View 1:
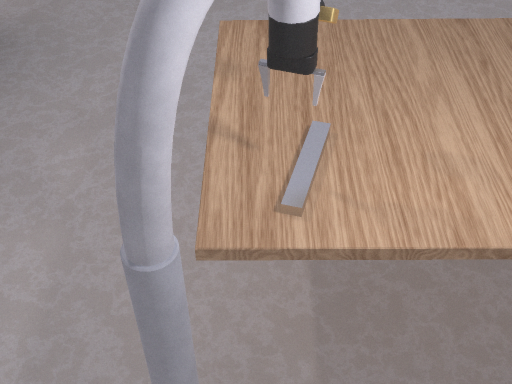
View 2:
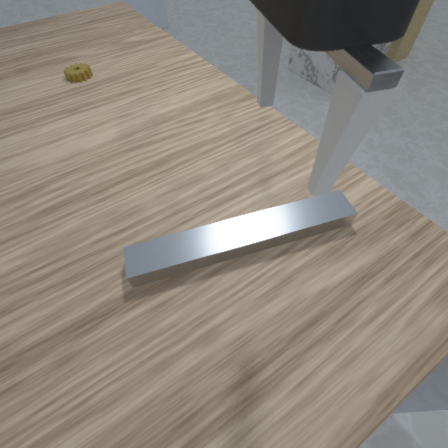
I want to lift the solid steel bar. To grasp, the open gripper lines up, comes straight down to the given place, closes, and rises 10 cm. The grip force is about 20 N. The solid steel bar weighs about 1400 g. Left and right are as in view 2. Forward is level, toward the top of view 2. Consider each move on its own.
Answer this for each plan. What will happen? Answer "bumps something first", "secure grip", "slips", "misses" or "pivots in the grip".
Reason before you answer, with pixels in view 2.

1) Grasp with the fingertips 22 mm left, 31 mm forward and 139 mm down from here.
Open fingertips: (233, 205) and (253, 263)
Their height above the table: 11 mm
Way in: clear.
The fingers overlap it by 10 mm from their tips.
Width at the pads: 35 mm
Once gripped, the pads press on it head-on.
Weight: about 1400 g
Center of mass: (243, 235), 0 mm horizontally from the middle of where it's gripped
The pads can hold that.
Answer: secure grip

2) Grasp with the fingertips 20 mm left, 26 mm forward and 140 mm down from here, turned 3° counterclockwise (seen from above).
Open fingertips: (233, 209) and (257, 266)
Their height above the table: 11 mm
Way in: clear.
The fingers overlap it by 10 mm from their tips.
Width at the pads: 35 mm
Once gripped, the pads press on it head-on.
Weight: about 1400 g
Center of mass: (243, 235), 0 mm horizontally from the middle of where it's gripped
The pads can hold that.
Answer: secure grip

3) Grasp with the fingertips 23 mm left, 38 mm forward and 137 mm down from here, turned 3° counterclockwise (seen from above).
Open fingertips: (230, 200) and (253, 255)
Their height above the table: 14 mm
Way in: clear.
The fingers overlap it by 7 mm from their tips.
Width at the pads: 35 mm
Once gripped, the pads press on it head-on.
Weight: about 1400 g
Center of mass: (243, 235), 0 mm horizontally from the middle of where it's gripped
The pads can hold that.
Answer: secure grip
